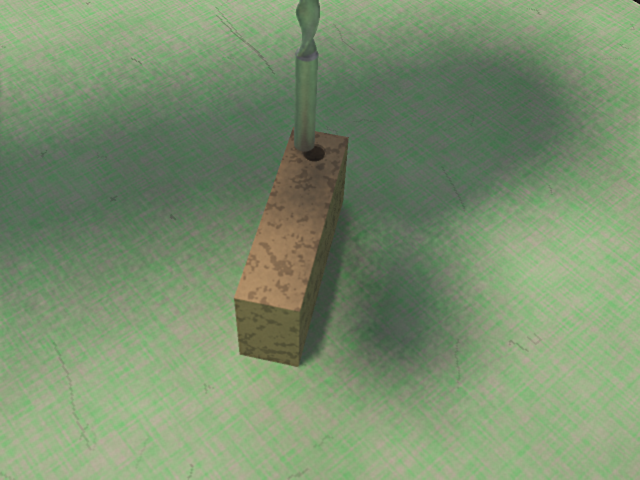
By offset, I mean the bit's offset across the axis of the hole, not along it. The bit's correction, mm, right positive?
3.2 mm

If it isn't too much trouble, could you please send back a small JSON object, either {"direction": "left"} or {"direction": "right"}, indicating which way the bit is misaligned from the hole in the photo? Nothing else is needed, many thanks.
{"direction": "left"}

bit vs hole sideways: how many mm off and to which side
3.2 mm, left

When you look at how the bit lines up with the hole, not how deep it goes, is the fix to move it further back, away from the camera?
No

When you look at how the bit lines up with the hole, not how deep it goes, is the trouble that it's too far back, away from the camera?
Yes
